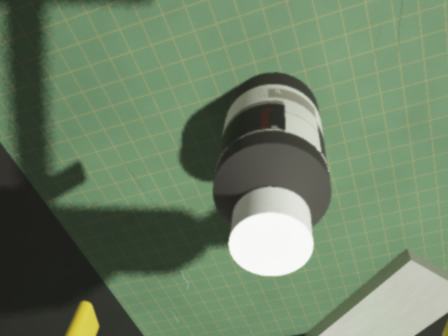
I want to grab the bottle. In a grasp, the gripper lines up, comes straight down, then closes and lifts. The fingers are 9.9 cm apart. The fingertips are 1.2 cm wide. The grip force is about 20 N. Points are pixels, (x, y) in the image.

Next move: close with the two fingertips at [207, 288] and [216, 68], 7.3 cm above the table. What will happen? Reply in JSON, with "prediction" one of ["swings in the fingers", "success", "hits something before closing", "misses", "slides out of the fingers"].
{"prediction": "slides out of the fingers"}
